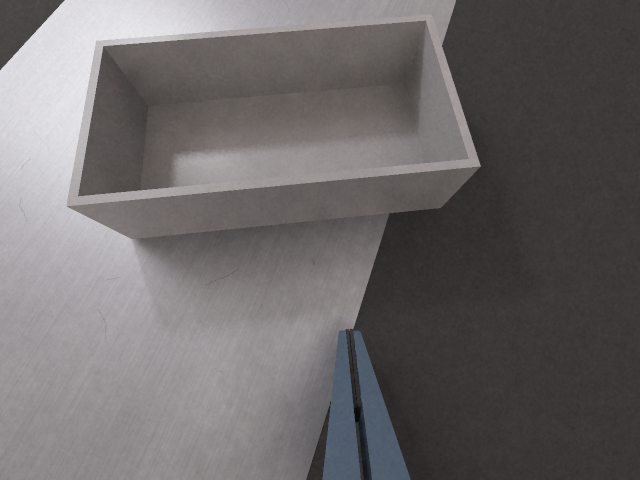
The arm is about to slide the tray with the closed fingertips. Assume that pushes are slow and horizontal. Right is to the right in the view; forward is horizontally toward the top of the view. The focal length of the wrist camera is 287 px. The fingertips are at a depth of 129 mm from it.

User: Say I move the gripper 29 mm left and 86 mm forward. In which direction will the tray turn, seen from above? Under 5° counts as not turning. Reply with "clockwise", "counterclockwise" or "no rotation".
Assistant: no rotation

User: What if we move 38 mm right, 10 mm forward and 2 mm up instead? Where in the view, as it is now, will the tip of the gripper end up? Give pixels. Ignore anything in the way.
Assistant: (432, 313)

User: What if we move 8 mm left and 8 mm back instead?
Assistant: (331, 357)

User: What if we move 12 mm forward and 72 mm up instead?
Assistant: (376, 287)

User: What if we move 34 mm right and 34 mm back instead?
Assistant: (434, 423)

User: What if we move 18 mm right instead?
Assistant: (389, 338)

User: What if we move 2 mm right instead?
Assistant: (353, 337)
